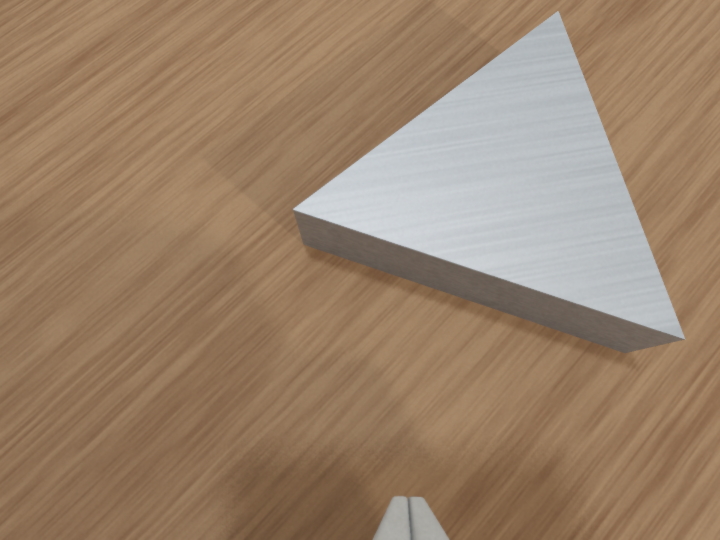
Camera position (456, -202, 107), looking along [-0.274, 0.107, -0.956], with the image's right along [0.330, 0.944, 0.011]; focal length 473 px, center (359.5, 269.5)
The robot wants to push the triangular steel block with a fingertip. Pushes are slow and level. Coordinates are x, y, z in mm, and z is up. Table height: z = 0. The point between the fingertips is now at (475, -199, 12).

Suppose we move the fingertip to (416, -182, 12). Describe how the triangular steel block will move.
It slides, and turns clockwise by about 20° (seen from above).
